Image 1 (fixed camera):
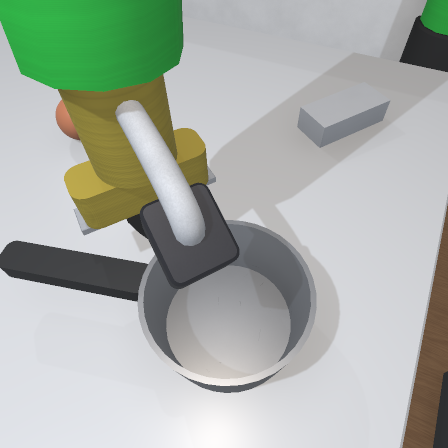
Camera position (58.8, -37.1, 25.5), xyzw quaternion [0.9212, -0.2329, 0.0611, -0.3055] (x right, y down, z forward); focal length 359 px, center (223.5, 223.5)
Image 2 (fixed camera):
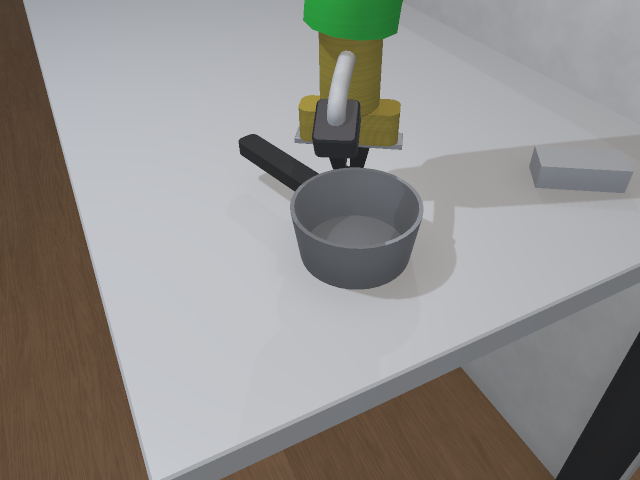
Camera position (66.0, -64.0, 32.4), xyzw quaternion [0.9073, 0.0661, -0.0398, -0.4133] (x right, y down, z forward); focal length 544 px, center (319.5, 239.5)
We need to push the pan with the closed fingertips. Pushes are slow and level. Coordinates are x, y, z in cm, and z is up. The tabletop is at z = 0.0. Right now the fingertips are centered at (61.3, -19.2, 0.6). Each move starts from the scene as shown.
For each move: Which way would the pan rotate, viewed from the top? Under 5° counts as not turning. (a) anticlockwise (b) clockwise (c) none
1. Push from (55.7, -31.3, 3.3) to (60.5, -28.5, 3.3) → c
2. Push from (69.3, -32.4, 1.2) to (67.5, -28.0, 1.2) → a
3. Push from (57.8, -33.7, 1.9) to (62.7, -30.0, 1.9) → a
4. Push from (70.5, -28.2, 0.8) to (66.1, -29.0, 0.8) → b
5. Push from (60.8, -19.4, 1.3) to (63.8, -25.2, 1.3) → b
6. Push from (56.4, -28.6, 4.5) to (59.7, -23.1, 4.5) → b
